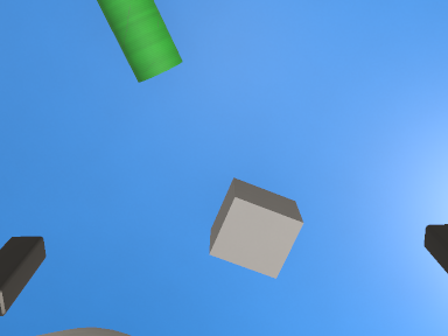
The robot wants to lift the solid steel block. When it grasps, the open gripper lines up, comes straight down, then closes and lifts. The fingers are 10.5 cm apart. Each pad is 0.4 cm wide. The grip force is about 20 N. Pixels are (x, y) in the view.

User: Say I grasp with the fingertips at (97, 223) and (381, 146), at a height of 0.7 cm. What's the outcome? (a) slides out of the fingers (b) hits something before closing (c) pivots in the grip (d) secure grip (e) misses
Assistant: a
